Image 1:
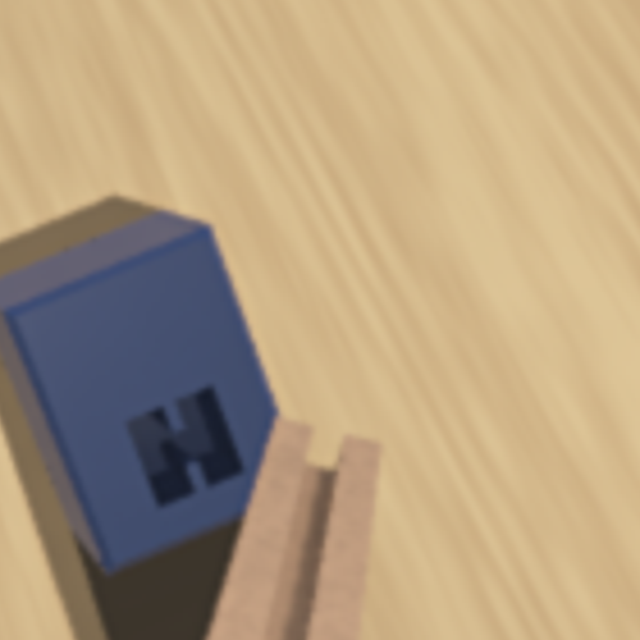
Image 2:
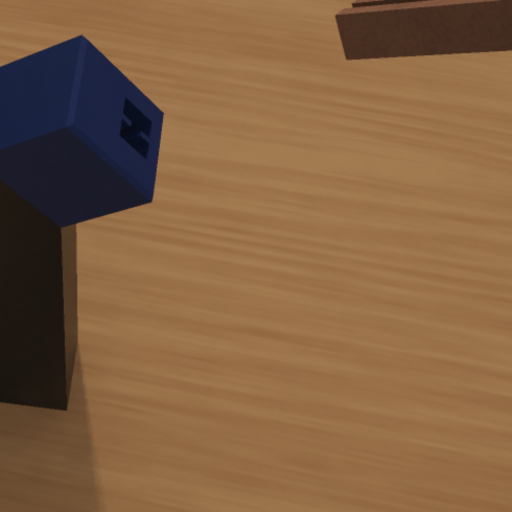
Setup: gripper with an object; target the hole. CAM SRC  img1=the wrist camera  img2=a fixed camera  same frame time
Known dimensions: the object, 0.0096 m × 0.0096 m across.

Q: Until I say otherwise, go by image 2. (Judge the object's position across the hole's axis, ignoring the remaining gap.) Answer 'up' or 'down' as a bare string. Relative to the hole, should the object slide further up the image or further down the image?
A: down
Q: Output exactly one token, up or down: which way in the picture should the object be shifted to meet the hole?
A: down
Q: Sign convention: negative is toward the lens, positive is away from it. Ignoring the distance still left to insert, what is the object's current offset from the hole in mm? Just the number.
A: -3
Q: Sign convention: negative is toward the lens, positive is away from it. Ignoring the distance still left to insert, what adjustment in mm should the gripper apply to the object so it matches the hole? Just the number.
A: 3
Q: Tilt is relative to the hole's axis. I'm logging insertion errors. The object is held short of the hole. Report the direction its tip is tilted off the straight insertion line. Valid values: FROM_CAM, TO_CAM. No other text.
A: FROM_CAM
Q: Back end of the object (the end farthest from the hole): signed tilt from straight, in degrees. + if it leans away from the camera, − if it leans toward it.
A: -14.5°
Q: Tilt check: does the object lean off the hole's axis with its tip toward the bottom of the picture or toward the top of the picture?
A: Up
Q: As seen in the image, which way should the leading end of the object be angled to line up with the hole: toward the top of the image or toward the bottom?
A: bottom
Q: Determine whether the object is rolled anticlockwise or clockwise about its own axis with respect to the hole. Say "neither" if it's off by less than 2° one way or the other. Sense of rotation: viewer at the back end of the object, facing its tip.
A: Clockwise
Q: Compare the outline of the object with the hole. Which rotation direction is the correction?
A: Counterclockwise
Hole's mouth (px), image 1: [185, 447]
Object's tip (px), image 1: [316, 480]
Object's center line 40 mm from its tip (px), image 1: [285, 623]
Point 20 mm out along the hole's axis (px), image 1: [224, 477]
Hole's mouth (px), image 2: [136, 128]
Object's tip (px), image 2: [352, 28]
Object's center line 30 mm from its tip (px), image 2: [490, 17]
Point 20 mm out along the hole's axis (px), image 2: [210, 104]
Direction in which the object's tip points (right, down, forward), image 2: [-0.66, -0.07, 0.74]
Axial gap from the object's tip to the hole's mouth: 57 mm
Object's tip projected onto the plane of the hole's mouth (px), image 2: [122, 107]
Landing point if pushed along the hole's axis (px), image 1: [184, 391]
